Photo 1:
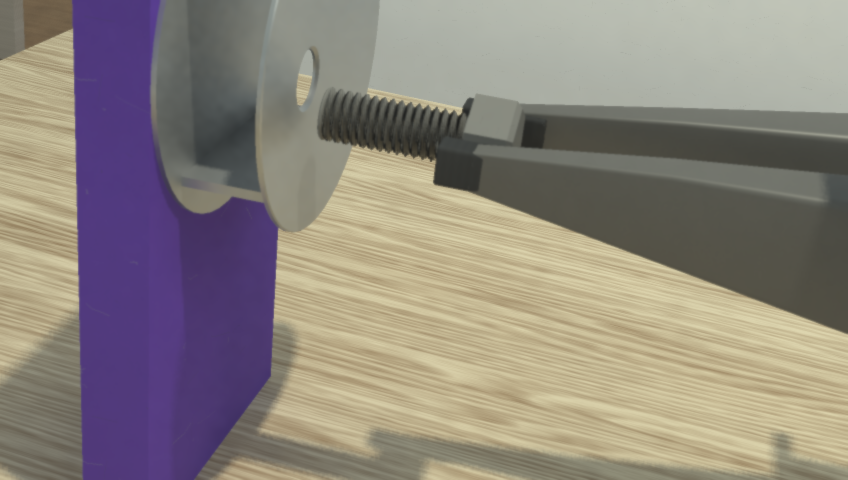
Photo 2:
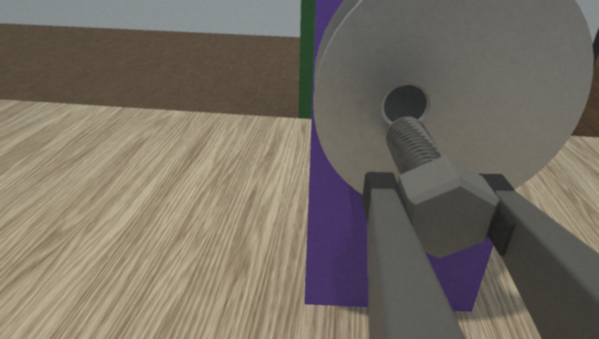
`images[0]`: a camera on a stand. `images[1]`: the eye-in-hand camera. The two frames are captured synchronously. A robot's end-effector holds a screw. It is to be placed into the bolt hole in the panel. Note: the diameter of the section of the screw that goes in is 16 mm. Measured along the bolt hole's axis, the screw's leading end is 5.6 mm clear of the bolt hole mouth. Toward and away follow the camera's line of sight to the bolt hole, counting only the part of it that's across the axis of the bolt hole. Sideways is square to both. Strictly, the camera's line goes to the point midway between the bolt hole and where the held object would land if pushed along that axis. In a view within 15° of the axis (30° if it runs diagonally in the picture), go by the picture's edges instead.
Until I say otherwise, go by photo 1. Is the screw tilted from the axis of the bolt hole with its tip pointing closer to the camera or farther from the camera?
Closer
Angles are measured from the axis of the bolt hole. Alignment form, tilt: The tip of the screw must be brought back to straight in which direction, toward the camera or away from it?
The tip must be brought back 3° away from the camera.
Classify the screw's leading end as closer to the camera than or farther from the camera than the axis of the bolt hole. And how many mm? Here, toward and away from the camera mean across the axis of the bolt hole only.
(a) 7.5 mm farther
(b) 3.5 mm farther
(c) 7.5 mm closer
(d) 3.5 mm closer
b
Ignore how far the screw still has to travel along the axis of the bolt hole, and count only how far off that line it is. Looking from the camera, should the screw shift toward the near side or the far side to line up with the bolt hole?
Near side
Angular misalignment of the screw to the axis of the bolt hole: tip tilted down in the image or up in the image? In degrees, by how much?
0°
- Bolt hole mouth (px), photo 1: [308, 78]
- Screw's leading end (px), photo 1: [324, 113]
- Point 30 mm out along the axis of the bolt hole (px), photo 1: [408, 97]
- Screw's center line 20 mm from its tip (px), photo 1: [391, 126]
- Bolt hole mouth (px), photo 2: [405, 106]
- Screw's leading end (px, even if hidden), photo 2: [405, 134]
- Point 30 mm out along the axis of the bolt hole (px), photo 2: [422, 139]
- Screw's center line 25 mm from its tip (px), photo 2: [421, 166]
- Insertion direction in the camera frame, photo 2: [0.04, -0.50, 0.87]
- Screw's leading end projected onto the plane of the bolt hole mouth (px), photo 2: [402, 128]
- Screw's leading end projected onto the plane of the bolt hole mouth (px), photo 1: [306, 109]
